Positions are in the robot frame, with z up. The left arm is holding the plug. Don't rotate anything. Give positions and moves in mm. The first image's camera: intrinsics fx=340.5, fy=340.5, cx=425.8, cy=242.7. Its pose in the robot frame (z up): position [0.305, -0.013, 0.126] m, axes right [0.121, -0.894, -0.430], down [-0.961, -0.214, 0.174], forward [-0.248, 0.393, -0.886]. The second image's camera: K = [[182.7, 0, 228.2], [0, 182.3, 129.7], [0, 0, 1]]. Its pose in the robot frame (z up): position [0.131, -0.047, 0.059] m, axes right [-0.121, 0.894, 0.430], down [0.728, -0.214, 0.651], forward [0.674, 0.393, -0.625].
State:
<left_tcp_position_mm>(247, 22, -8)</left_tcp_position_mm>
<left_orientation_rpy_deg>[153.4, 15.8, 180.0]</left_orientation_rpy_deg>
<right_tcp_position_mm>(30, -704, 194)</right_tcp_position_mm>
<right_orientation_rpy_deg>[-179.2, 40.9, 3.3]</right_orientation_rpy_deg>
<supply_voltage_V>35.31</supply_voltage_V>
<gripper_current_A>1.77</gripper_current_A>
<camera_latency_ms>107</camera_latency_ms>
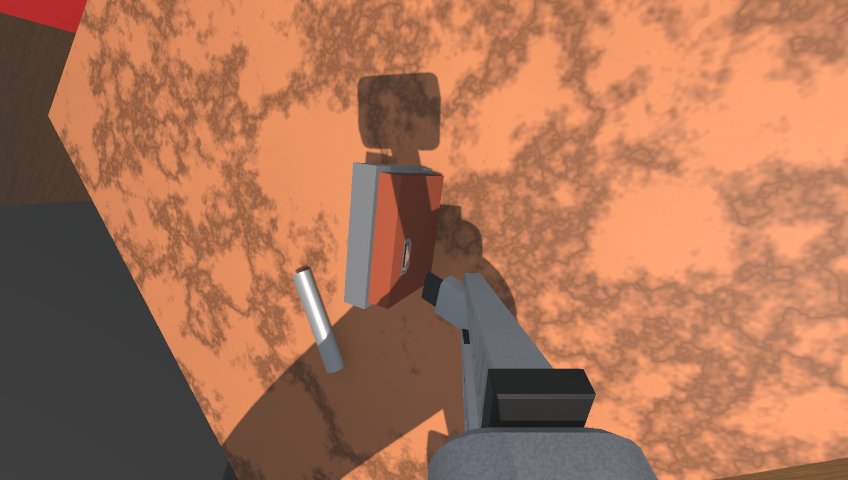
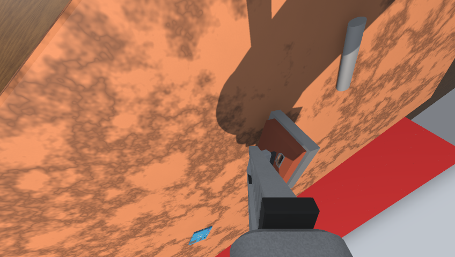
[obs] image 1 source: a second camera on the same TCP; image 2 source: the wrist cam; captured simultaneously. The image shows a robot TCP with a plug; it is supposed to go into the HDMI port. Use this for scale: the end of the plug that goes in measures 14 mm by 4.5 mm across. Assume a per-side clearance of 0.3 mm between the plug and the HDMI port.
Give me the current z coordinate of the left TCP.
-8 mm
